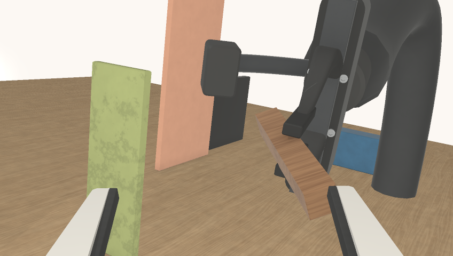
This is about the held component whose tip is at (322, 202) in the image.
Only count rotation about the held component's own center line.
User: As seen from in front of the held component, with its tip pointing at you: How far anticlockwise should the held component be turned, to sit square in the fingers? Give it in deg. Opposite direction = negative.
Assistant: -24

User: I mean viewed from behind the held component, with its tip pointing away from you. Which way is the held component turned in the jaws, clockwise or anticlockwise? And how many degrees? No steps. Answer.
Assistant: clockwise, 24 deg

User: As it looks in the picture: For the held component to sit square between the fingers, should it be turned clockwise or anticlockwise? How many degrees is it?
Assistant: clockwise, 24 deg
